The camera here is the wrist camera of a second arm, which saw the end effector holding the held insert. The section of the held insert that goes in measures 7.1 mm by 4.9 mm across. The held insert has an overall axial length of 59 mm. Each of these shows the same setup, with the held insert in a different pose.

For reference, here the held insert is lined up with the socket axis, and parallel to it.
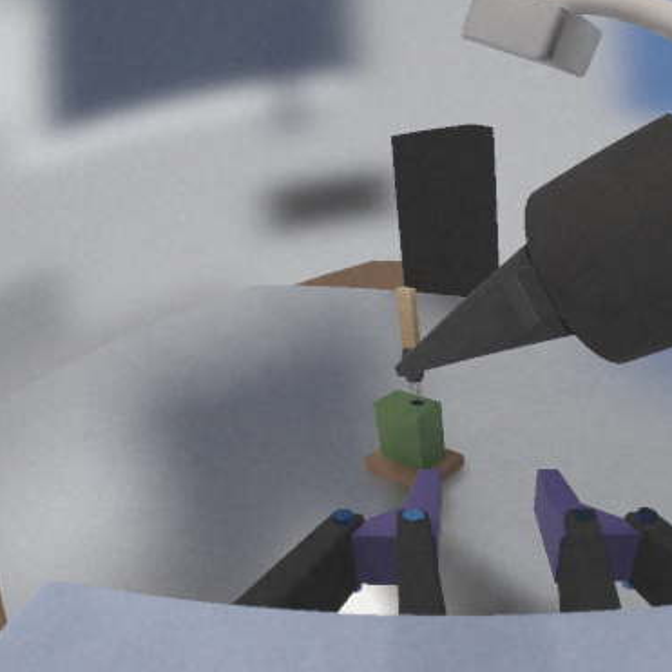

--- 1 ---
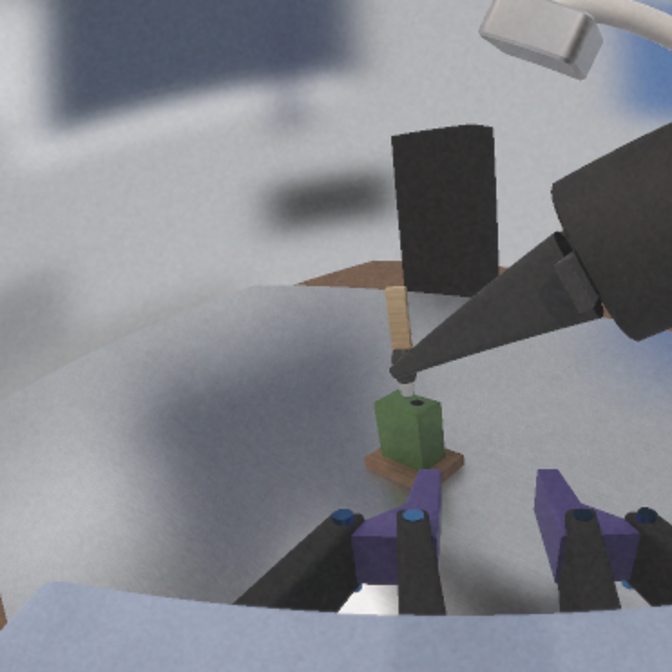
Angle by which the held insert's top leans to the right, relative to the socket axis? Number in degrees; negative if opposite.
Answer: -1
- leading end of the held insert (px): (408, 394)

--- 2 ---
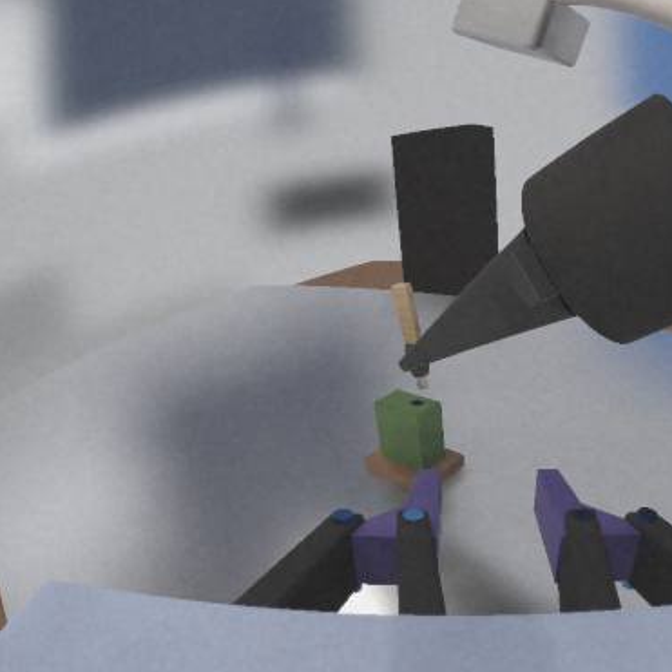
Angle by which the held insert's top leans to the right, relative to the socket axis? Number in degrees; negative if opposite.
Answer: -6
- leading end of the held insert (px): (423, 387)
